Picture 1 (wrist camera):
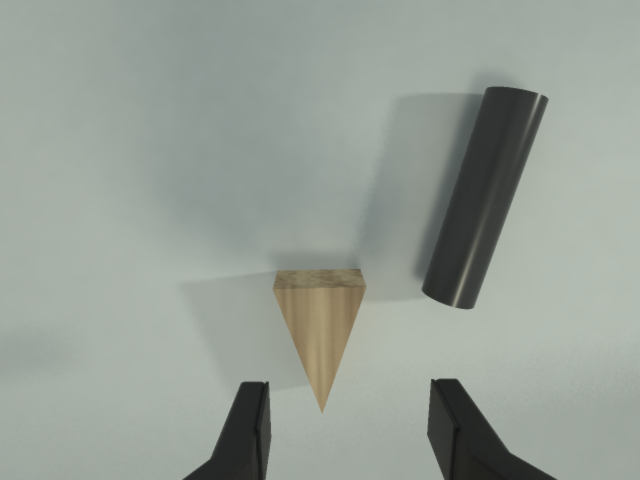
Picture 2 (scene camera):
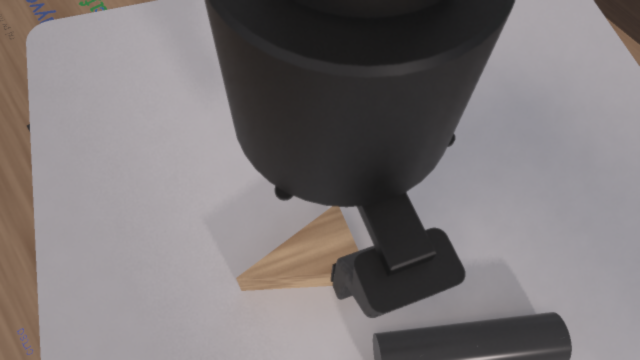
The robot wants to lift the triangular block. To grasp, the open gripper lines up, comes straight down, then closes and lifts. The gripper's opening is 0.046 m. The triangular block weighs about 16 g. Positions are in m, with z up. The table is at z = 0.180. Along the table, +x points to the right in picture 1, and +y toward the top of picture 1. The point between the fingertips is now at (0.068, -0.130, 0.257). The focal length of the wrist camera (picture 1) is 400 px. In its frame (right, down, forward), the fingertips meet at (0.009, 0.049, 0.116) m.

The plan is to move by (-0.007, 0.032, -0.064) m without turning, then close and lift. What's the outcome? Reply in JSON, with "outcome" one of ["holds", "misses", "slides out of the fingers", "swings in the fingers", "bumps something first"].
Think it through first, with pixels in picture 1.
Open fingertips: (267, 243) and (375, 242)
Their height above the table: 0.013 m
Way in: clear.
Between the pads: nothing. They close 0.007 m to the side of it.
Answer: {"outcome": "misses"}

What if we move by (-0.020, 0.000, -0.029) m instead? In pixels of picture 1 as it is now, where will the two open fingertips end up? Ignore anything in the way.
(223, 357) and (351, 355)

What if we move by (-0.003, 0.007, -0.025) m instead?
(269, 344) and (401, 342)
